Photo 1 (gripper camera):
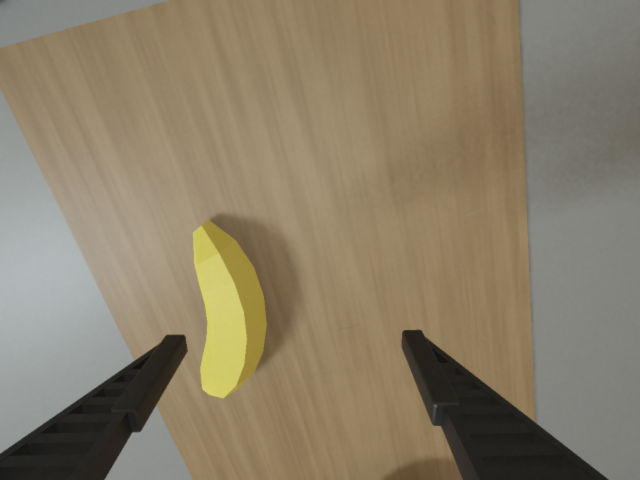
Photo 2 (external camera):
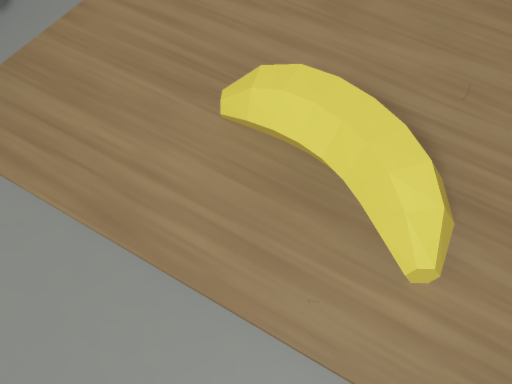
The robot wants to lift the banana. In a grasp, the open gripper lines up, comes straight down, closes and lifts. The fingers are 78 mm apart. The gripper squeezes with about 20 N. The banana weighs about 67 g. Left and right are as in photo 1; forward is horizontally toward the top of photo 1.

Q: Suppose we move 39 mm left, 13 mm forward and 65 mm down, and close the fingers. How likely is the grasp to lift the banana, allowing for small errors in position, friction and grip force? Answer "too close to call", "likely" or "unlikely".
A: too close to call

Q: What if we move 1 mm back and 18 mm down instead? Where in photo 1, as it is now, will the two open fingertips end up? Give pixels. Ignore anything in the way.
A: [203, 318] and [390, 315]

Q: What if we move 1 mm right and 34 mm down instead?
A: [217, 297] and [385, 294]

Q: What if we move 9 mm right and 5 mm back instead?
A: [213, 354] and [425, 350]

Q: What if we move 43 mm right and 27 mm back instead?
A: [306, 401] and [506, 397]
